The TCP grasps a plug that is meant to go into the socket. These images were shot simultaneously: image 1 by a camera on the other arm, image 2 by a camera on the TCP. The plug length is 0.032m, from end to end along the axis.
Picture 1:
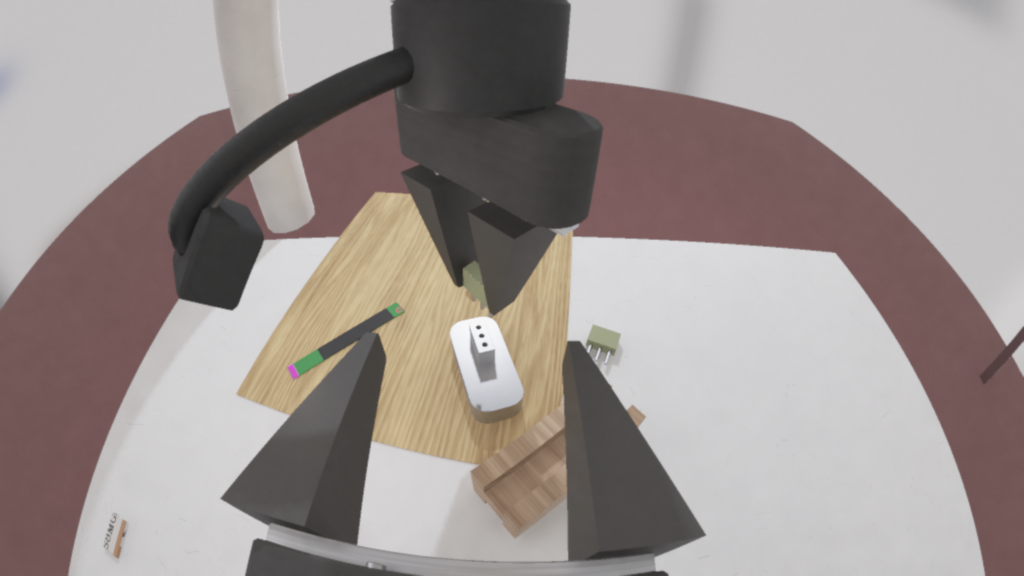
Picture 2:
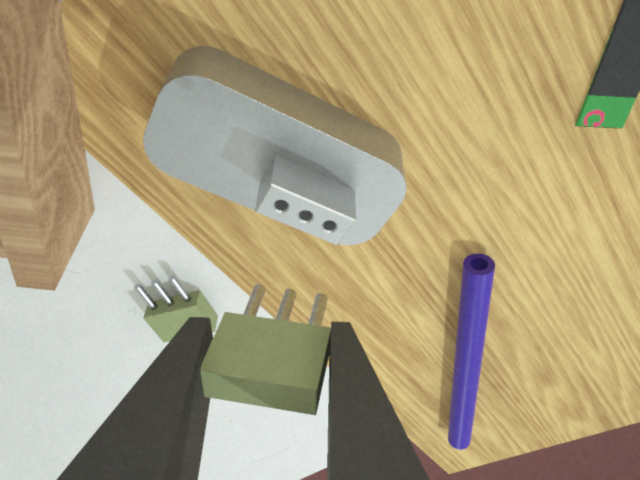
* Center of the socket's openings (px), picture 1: (481, 335)
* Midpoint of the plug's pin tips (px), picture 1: (482, 307)
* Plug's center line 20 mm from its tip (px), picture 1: (483, 289)
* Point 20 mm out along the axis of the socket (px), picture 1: (481, 316)
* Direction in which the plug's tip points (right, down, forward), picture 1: [-0.07, 0.59, 0.80]
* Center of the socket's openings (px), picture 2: (305, 216)
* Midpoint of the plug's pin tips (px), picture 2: (290, 293)
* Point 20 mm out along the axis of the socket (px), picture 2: (302, 264)
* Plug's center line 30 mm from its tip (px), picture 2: (260, 387)
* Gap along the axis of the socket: 31.4 mm
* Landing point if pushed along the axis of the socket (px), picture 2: (297, 214)
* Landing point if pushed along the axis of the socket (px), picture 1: (483, 338)
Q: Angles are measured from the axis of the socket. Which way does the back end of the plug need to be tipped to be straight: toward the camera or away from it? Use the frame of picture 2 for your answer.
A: The back end needs to be tipped away from the camera.
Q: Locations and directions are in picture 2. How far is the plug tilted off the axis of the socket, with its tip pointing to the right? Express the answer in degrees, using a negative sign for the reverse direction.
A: 9.0
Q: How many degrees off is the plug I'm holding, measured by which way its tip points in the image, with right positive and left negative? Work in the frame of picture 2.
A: 9.0°
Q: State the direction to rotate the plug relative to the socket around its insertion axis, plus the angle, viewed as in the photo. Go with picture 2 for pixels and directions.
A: clockwise, 26.7°
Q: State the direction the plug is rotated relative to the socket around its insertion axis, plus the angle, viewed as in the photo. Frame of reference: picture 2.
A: counterclockwise, 26.7°
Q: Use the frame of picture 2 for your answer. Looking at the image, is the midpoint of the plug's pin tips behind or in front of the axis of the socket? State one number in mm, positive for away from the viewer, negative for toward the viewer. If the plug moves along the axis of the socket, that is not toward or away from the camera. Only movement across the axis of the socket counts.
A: -0.7
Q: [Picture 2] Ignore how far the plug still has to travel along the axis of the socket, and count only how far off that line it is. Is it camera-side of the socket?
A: Yes.
